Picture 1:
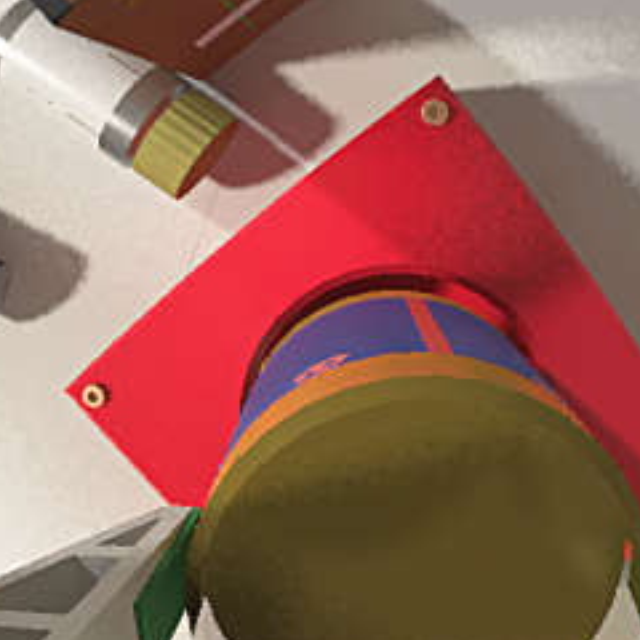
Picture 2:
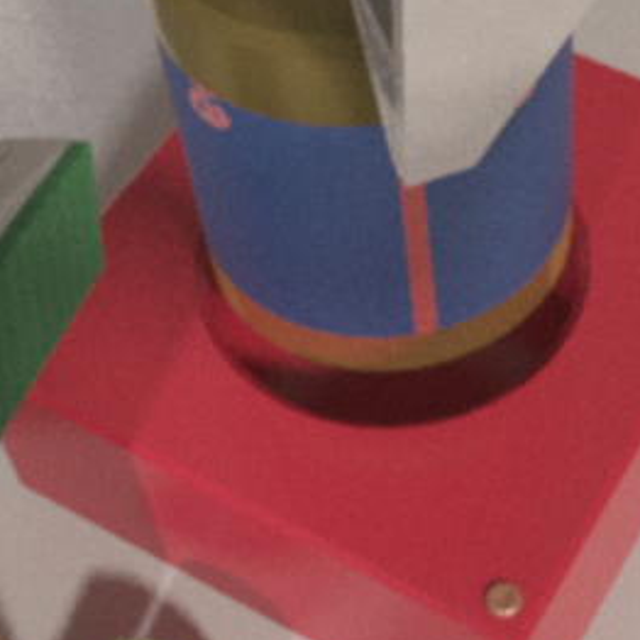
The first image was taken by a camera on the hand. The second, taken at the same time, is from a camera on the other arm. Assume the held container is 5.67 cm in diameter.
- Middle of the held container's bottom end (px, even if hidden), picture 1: [394, 436]
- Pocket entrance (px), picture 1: [399, 424]
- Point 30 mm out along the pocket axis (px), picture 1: [399, 479]
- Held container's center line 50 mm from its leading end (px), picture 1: [414, 553]
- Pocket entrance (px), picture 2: [392, 257]
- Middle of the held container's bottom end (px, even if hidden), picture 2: [391, 231]
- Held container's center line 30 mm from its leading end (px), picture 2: [375, 97]
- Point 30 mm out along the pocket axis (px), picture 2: [382, 137]
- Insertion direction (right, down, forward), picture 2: [0.02, 0.59, 0.81]
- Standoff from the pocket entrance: 8.2 mm
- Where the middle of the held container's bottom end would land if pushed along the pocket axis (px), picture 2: [394, 261]
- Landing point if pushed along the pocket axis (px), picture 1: [394, 423]
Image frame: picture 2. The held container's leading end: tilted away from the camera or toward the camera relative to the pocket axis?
Toward
